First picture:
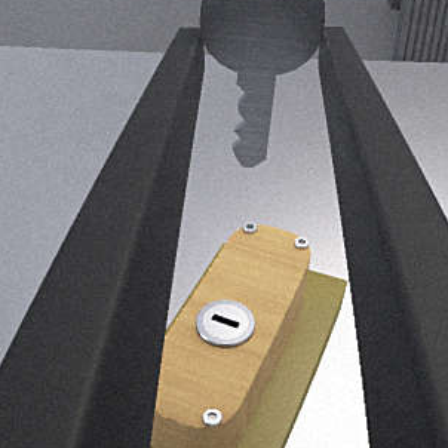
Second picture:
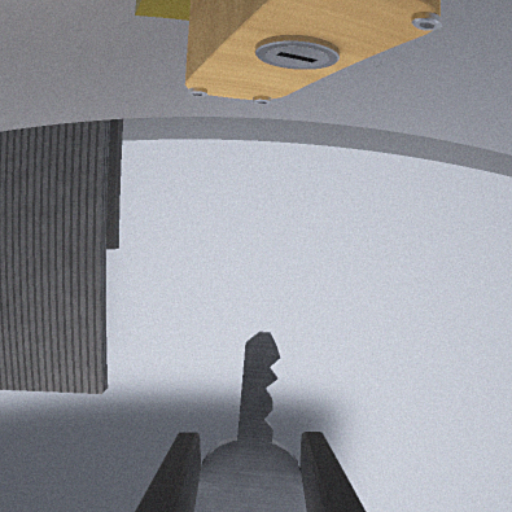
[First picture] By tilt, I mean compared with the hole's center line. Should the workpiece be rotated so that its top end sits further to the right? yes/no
no
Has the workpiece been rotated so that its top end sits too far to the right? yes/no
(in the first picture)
yes
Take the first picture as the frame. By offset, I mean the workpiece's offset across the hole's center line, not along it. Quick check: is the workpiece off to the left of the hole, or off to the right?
It's off to the right.
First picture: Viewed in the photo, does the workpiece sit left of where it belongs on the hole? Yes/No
No
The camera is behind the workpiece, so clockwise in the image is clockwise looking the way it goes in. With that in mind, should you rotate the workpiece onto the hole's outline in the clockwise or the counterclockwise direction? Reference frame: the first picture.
Rotate it in the clockwise direction.
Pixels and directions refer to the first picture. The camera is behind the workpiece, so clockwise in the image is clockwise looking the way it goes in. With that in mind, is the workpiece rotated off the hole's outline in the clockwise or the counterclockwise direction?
It's rotated off in the counterclockwise direction.
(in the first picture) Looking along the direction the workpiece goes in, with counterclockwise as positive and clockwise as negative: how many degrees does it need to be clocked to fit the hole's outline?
-21°
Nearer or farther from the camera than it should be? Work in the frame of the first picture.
nearer
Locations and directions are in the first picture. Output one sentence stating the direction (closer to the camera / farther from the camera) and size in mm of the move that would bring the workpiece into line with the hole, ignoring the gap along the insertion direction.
Move it 1.8 mm farther from the camera.
